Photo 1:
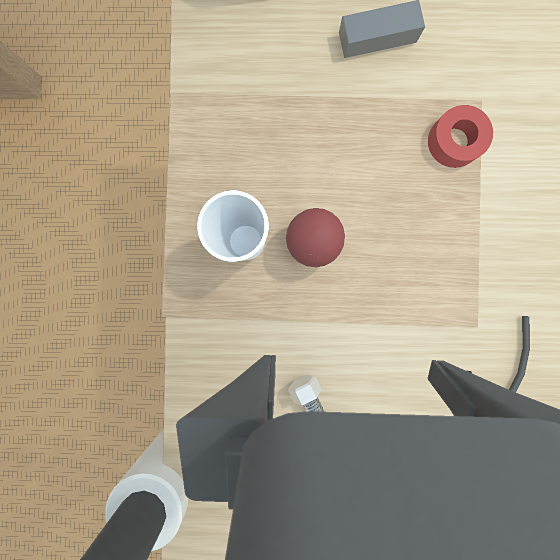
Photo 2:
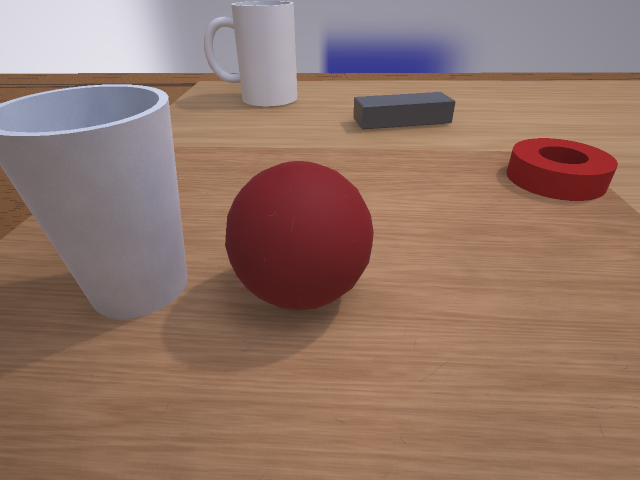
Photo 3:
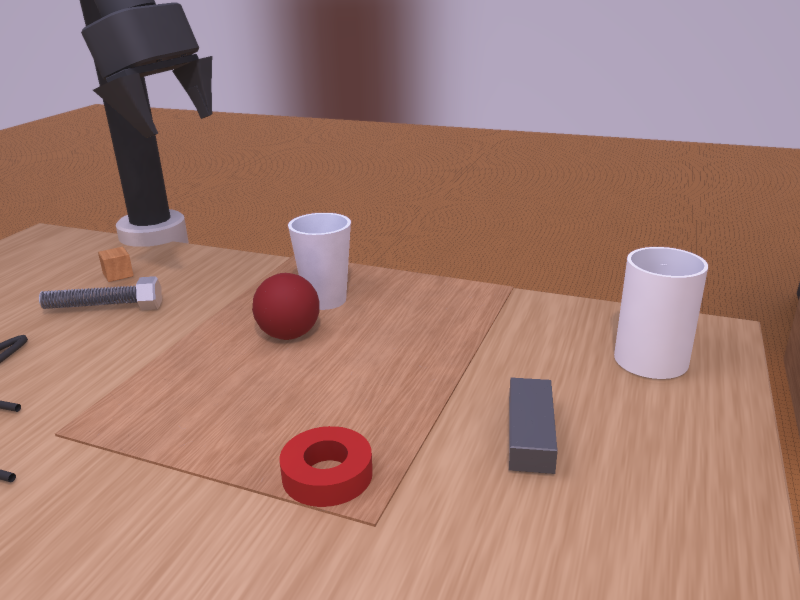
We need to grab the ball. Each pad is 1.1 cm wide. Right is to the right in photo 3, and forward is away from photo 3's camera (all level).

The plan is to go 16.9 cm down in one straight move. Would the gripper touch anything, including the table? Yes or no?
No
